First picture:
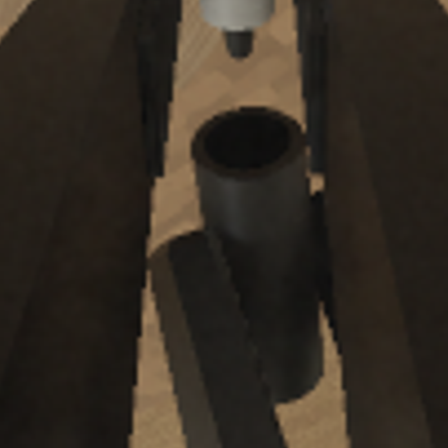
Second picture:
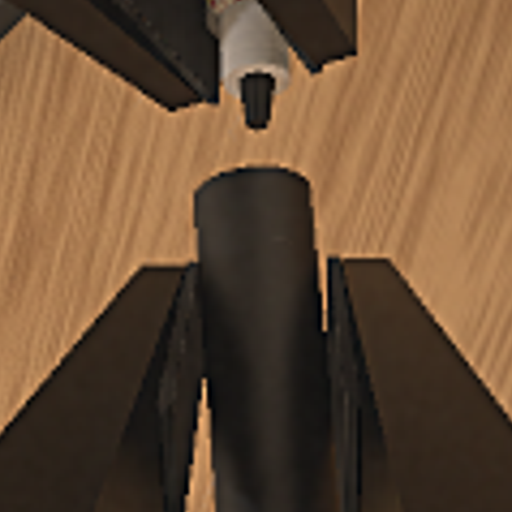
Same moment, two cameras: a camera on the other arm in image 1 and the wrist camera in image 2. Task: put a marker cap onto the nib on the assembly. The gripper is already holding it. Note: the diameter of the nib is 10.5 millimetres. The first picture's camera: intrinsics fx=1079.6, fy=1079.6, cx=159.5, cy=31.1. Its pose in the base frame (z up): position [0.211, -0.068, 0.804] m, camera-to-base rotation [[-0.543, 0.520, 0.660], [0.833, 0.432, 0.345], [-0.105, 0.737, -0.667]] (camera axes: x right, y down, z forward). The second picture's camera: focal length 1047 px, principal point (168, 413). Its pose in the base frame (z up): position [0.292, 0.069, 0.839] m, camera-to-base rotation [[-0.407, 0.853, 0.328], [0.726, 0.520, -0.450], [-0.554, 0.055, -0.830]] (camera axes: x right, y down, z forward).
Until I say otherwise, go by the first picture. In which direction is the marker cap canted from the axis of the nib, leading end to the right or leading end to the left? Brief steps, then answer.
Leading end at (247, 140)
30 mm back along its center line: (266, 295)
If it were straight, that would be at (254, 296)
The difference has a component of 12.3 px to the right
At about 6.67 px/mm, that's 12.3 / 6.67 = 1.8 mm
Its tail end leans asin(1.8 / 30) = 3° that way, so its leading end points to the left
=> left
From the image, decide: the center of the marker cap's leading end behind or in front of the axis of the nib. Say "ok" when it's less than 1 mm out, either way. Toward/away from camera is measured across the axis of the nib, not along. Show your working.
The first picture: leading end at (247, 140), nib at (240, 52)
The second picture: leading end at (251, 193), nib at (257, 124)
Let g be the gap along the axis, d the offset away from the first picture's camera, and s the offset to the right in the first picture
s ≈ 0.5 mm
In the first picture it looks 12.0 mm out along the axis: 0.82 g - 0.57 d = 12.0
In the second picture it looks 8.7 mm out along the axis: 0.88 g + 0.44 d - 0.2 s = 8.7
Solving: g = 11.9 mm, d = -3.9 mm
=> in front
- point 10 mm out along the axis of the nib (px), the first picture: (242, 112)
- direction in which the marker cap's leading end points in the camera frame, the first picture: [-0.14, -0.83, -0.54]
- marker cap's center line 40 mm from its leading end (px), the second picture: (277, 489)
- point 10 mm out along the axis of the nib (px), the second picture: (259, 191)
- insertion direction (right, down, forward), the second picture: [0.00, -0.97, 0.23]
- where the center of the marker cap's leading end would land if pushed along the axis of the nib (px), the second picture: (249, 111)
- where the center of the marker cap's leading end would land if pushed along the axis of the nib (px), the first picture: (244, 68)
